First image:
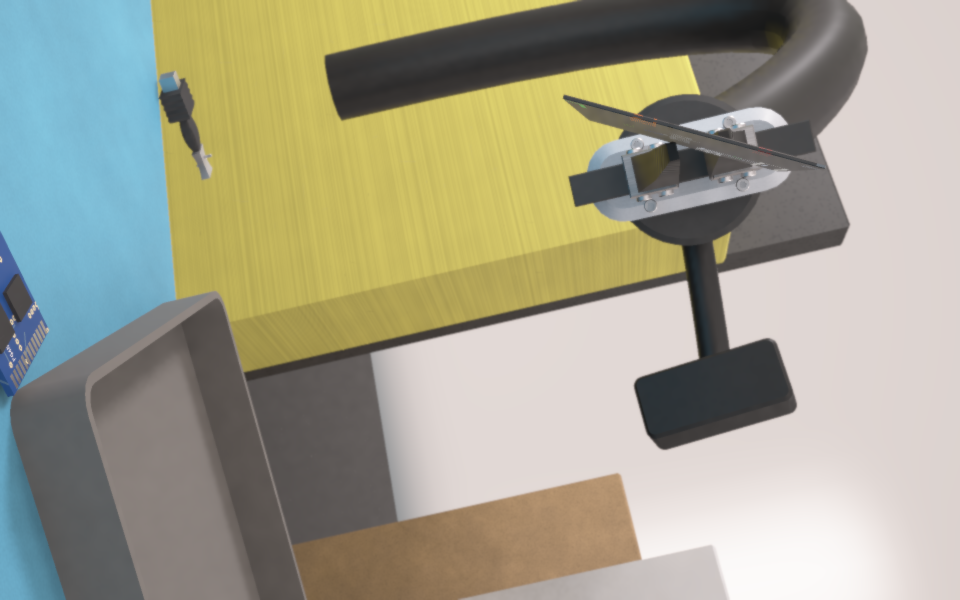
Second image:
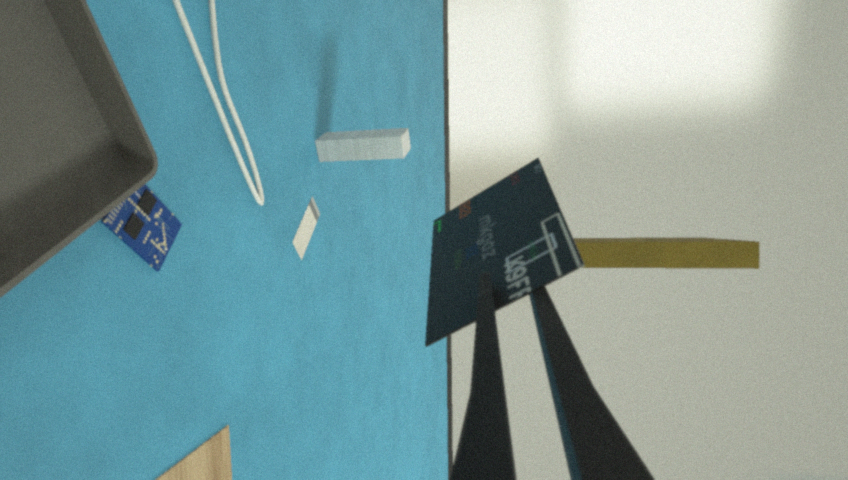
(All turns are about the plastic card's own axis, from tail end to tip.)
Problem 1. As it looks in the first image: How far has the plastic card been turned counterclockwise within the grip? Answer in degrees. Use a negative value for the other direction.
-29

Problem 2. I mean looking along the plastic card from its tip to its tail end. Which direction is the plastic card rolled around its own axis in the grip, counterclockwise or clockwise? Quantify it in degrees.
Clockwise, 29°

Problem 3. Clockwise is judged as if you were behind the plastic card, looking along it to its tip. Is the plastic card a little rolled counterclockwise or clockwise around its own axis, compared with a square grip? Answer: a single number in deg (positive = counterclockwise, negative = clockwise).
29

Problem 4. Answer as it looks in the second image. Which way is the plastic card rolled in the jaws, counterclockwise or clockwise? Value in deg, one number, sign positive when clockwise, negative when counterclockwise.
-29
